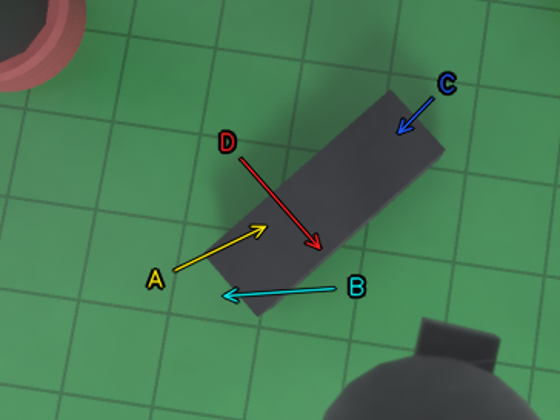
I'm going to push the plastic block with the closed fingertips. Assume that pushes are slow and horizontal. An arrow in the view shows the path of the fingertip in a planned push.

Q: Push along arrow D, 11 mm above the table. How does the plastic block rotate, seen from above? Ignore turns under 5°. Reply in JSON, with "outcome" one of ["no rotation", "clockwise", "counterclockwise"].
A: {"outcome": "counterclockwise"}
